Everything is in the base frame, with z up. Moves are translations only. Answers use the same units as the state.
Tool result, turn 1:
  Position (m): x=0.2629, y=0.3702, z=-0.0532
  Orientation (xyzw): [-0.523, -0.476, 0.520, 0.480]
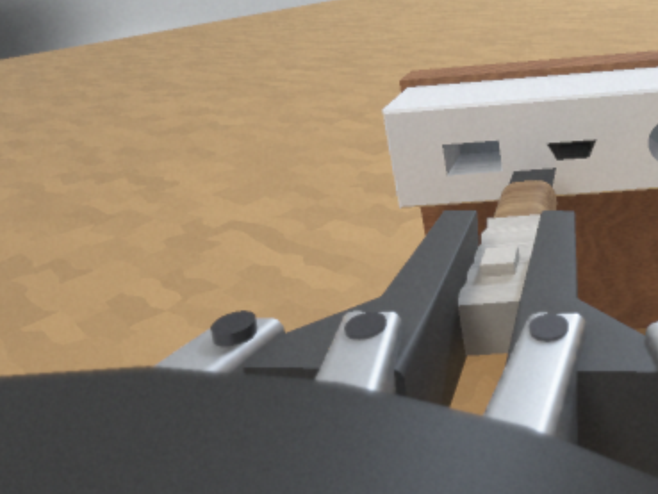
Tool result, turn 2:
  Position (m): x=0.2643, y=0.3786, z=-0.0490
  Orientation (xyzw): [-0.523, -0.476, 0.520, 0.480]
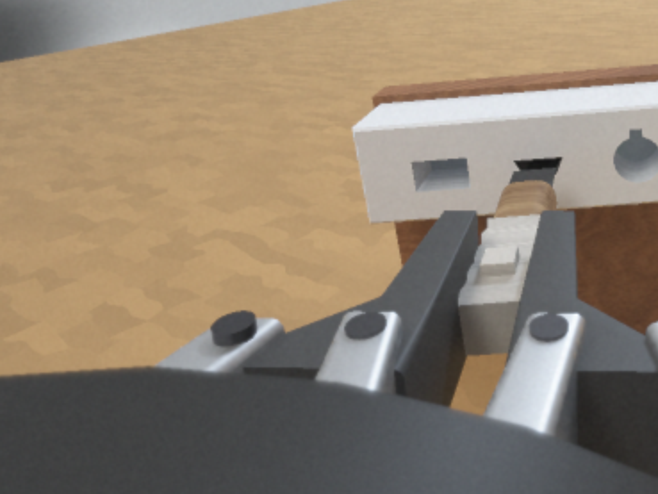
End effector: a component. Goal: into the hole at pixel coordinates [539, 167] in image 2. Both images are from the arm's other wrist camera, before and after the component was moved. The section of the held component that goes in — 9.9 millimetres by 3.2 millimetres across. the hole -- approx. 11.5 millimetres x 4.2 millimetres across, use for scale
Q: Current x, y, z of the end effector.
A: x=0.2643, y=0.3786, z=-0.0490
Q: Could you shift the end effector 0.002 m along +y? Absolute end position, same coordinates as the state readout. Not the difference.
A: x=0.2643, y=0.3806, z=-0.0490
